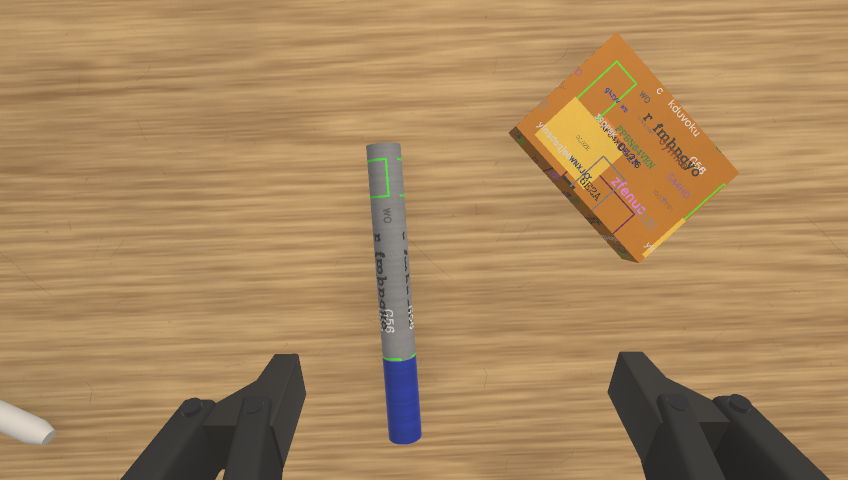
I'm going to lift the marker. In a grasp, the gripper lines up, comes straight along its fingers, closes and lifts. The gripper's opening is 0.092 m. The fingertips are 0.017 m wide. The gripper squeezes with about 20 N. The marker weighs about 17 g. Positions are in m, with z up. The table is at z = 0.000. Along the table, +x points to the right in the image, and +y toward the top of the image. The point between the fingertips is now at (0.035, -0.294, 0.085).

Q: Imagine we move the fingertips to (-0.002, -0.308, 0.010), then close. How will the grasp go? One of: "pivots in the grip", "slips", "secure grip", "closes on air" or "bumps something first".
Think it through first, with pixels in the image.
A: Open fingertips: (270, 342) and (463, 340)
Their height above the table: 0.010 m
Way in: clear.
The fingers overlap it by 0.011 m from their tips.
Width at the pads: 0.015 m
Once gripped, the pads press on it head-on.
Weight: about 17 g
Center of mass: (394, 294)
The pads can hold that.
Answer: secure grip
